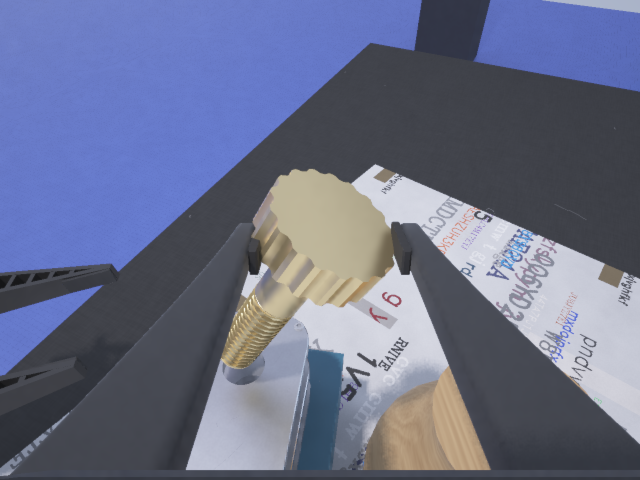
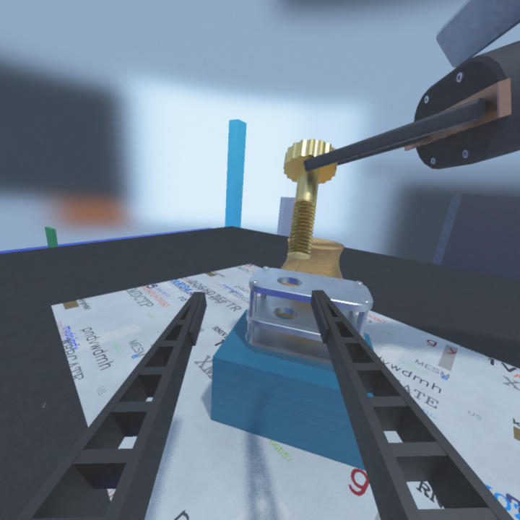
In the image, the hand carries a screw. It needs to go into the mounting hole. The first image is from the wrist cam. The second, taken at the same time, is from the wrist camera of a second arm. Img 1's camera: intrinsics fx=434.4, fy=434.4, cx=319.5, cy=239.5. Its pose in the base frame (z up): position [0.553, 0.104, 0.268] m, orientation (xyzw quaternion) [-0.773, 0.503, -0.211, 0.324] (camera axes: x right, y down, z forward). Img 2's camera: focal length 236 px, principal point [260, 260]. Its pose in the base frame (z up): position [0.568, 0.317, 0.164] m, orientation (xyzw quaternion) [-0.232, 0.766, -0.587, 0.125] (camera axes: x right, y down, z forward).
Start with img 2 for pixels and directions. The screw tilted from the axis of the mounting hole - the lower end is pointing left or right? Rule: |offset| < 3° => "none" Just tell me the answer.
none

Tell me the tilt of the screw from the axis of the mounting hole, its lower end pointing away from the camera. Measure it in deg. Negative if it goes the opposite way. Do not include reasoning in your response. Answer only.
-28

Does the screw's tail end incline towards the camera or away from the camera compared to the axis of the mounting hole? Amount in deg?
Away, 28°

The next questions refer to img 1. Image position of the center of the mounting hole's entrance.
[243, 365]

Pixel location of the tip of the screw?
[236, 349]

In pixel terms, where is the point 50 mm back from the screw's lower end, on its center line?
[293, 276]

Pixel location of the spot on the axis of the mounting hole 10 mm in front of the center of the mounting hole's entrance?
[240, 352]

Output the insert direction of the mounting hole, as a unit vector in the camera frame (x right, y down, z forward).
[0.00, 0.71, 0.70]

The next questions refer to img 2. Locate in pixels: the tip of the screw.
[298, 256]

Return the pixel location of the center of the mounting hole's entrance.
[289, 281]

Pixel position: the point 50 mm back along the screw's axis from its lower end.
[306, 189]

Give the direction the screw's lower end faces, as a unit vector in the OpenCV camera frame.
[-0.15, 0.97, -0.20]

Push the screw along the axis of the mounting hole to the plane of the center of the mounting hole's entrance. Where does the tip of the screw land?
[295, 282]

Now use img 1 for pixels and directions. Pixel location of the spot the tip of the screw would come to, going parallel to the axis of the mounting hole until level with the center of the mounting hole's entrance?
[242, 374]

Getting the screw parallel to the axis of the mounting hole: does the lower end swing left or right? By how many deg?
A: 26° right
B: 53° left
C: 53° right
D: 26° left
A

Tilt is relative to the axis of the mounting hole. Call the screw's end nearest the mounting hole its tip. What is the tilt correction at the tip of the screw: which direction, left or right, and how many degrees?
Right, 26°

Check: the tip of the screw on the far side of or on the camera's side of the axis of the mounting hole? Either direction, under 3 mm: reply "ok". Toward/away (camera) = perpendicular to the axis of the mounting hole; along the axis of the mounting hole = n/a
Camera's side
